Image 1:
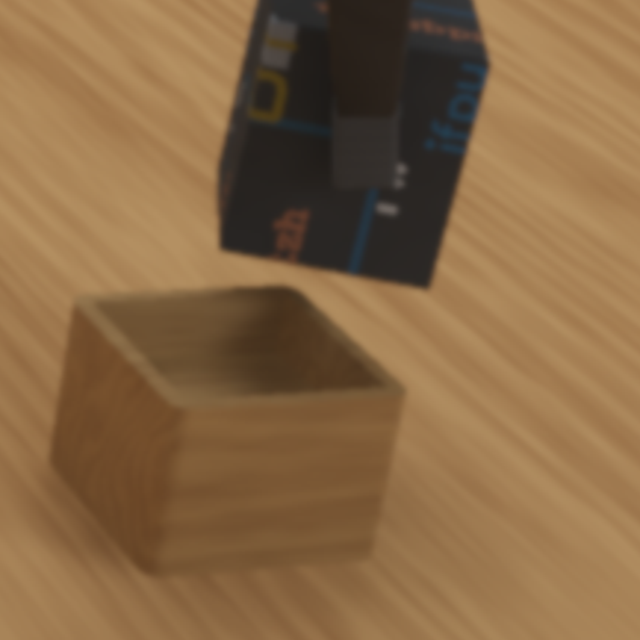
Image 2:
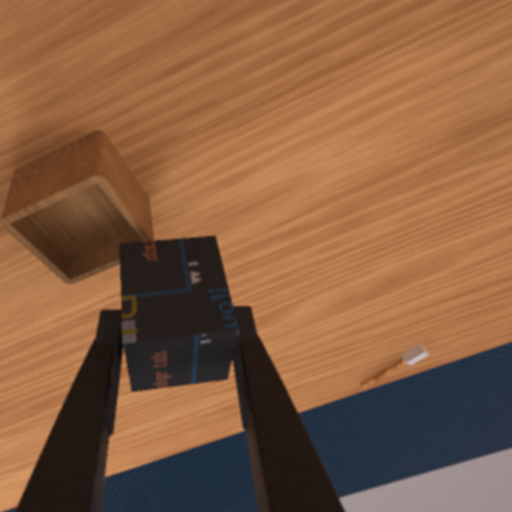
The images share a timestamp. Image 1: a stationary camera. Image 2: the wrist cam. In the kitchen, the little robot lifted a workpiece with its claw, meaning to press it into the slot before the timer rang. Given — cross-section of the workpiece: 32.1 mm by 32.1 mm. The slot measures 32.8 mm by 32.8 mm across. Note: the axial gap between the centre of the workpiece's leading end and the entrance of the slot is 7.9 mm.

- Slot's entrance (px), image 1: (237, 343)
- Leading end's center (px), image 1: (319, 231)
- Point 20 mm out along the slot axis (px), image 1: (260, 219)
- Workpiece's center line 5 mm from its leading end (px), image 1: (326, 202)
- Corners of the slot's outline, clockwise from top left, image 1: (91, 301), (285, 292), (388, 387), (184, 400)
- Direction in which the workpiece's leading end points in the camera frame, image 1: [-0.16, 0.89, 0.44]
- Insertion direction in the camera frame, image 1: [-0.11, 0.89, 0.44]
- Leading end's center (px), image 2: (168, 268)
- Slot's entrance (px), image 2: (82, 236)
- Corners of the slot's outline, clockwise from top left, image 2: (9, 223), (97, 183), (147, 246), (70, 279)
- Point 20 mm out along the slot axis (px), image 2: (79, 280)
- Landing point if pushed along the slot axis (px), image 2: (166, 253)
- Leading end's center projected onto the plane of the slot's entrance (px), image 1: (310, 278)

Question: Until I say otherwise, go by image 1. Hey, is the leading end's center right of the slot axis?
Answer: Yes

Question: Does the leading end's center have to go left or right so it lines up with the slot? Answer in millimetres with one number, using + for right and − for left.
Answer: -8.9

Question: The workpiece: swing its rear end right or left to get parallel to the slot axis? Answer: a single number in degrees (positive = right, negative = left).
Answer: -3

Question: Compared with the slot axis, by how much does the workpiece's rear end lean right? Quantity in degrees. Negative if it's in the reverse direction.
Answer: +3

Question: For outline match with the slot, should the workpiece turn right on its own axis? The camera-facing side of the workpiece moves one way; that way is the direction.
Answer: Yes

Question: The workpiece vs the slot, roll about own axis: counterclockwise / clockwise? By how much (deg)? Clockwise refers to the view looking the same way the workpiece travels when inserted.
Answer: Clockwise, 25 deg

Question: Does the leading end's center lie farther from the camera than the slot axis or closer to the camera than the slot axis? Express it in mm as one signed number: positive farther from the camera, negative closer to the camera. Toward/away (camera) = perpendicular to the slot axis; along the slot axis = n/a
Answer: +29.6

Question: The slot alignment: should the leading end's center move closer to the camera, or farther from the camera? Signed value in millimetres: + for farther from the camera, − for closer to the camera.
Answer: -29.6
